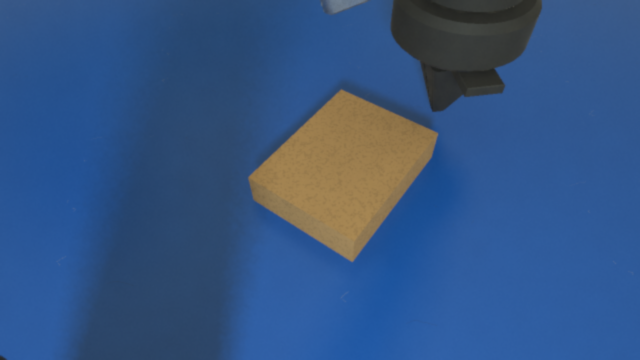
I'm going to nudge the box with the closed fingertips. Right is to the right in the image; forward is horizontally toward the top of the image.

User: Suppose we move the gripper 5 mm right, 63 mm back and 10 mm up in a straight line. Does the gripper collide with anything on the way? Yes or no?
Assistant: No
